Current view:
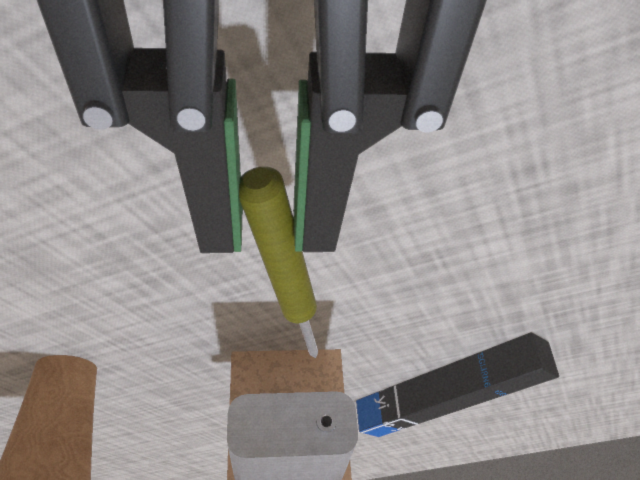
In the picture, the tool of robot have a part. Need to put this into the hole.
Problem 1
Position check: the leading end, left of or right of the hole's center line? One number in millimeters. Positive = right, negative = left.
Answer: -8.1
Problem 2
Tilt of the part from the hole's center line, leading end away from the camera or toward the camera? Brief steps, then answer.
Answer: Leading end at (315, 357)
50 mm back along its center line: (290, 281)
If it were straight, that would be at (327, 278)
The difference has a component of 7.4 px toward the camera
At about 3.26 px/mm, that's 7.4 / 3.26 = 2.3 mm
Its rear end leans asin(2.3 / 50) = 3° that way, so its leading end points away from the camera
=> Away
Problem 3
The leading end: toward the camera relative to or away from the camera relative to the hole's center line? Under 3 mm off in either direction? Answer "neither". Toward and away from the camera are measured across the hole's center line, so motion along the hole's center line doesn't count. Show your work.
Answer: Leading end at (315, 357), hole at (326, 420)
Gap along the axis ≈ 38.1 mm
Pushed straight in, it lands at (309, 398)
Its miss has a component of 18.7 px away from the camera
Scale that way ≈ 2.58 px/mm
Offset = 18.7 / 2.58 = 7.2 mm
=> Away
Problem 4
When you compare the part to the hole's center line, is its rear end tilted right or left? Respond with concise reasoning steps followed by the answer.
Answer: Leading end at (315, 357)
50 mm back along its center line: (290, 281)
If it were straight, that would be at (327, 278)
The difference has a component of 35.2 px left
At about 3.79 px/mm, that's 35.2 / 3.79 = 9.3 mm
Its rear end leans asin(9.3 / 50) = 11° that way, so its leading end points right
=> Left
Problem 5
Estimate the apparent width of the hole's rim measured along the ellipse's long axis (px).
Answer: 11 px
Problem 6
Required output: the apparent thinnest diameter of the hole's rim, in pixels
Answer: 11 px
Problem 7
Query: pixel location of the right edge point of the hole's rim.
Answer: (332, 422)
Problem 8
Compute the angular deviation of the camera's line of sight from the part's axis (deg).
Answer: 24 degrees
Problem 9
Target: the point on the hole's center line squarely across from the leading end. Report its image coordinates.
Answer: (335, 382)
